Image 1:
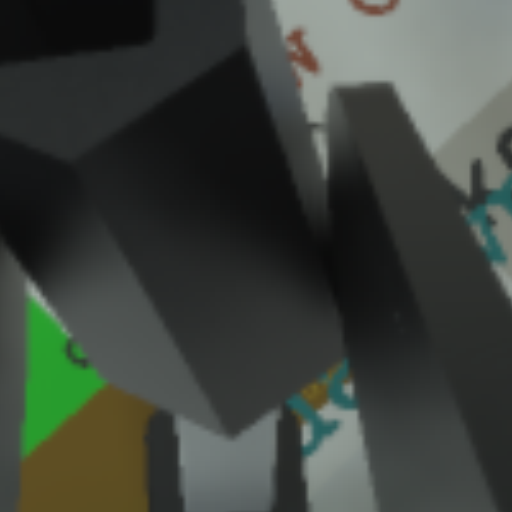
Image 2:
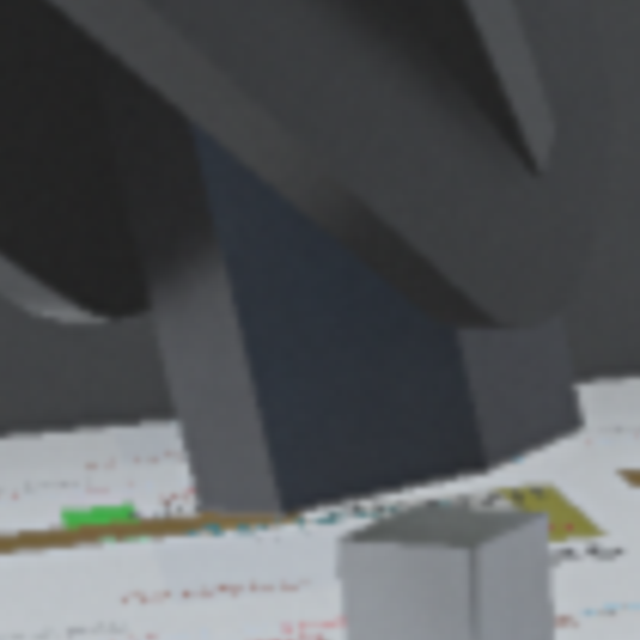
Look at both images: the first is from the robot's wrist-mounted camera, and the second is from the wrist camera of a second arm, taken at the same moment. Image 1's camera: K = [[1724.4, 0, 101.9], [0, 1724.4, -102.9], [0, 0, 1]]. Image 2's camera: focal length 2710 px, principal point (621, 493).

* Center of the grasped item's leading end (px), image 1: (221, 298)
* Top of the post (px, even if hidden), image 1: (222, 264)
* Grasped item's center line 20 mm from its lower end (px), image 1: (171, 195)
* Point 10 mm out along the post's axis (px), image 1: (221, 213)
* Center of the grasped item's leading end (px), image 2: (393, 472)
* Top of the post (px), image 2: (443, 525)
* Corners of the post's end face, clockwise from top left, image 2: (332, 539), (414, 504), (552, 511), (474, 548)
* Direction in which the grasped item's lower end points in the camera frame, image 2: [0.21, 0.97, 0.14]
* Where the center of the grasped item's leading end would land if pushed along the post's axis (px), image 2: (398, 543)
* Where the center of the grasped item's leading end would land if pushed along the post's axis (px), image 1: (222, 318)
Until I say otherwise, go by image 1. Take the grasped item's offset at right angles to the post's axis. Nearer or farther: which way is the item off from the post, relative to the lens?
Nearer
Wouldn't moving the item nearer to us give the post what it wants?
No
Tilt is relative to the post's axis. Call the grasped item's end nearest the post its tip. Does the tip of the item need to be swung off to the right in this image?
No.
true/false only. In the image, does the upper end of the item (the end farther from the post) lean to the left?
true
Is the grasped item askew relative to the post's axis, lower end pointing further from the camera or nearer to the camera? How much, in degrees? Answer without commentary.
1° further
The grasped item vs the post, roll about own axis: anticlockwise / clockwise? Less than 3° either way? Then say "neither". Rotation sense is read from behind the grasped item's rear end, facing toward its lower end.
neither
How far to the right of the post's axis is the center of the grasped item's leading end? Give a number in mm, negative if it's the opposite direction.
0
